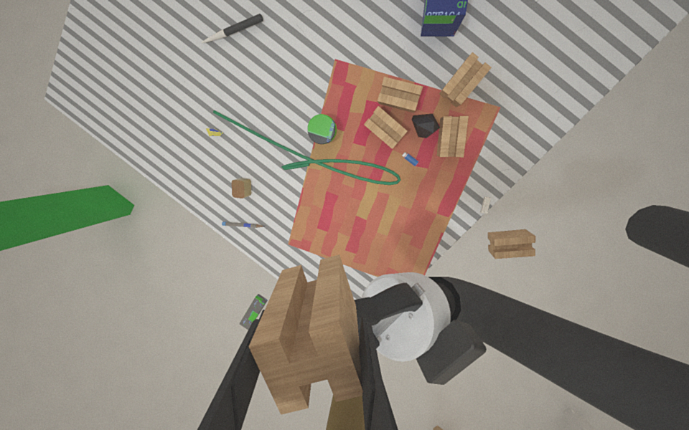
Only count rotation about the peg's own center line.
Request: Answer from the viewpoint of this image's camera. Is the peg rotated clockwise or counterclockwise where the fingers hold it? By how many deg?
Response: 19 degrees counterclockwise
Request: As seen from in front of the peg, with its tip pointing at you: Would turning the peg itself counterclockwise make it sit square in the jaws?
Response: yes
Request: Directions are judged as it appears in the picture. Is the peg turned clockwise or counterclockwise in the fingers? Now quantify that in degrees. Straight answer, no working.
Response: 19 degrees counterclockwise
